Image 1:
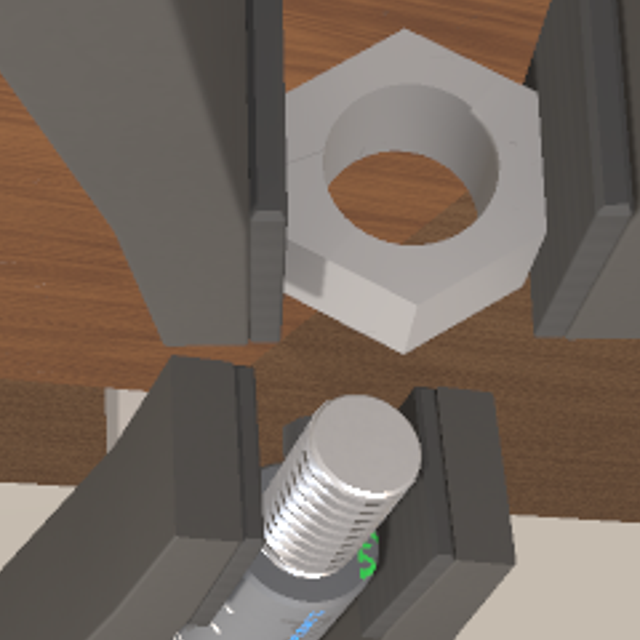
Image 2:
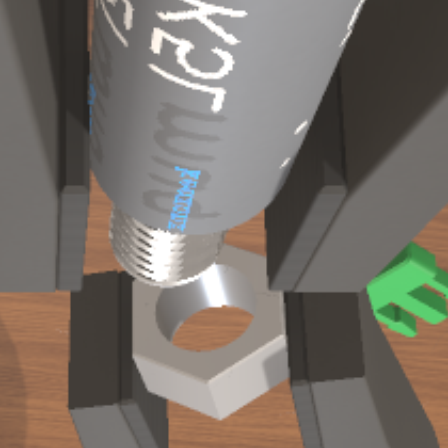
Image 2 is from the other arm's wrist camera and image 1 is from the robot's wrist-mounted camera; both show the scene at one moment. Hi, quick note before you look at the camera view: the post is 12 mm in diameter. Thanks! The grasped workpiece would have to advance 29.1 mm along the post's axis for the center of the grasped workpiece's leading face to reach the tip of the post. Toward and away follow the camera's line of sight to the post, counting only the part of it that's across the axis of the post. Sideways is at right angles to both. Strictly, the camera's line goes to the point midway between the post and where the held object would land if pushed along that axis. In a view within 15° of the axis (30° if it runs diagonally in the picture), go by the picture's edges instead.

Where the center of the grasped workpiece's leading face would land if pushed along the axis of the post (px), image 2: (243, 208)
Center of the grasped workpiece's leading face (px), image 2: (205, 306)
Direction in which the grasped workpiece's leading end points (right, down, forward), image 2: [-0.29, -0.41, -0.86]
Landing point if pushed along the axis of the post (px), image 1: (286, 408)
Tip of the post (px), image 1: (367, 443)
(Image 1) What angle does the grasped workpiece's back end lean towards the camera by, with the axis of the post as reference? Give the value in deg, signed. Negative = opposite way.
+20
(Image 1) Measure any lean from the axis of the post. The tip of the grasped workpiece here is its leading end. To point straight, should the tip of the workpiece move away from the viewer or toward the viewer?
toward
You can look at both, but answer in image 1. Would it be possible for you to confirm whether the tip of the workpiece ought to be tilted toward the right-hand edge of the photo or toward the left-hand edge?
It ought to be tilted toward the left-hand edge.
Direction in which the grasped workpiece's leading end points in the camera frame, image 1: [0.01, 0.23, 0.97]
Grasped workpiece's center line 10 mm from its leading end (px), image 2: (217, 346)
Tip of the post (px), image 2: (165, 235)
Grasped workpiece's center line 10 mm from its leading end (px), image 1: (410, 164)
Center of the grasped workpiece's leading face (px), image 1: (397, 224)
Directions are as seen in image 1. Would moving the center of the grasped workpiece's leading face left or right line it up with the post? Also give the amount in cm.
Right, 0.8 cm
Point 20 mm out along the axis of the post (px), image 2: (148, 303)
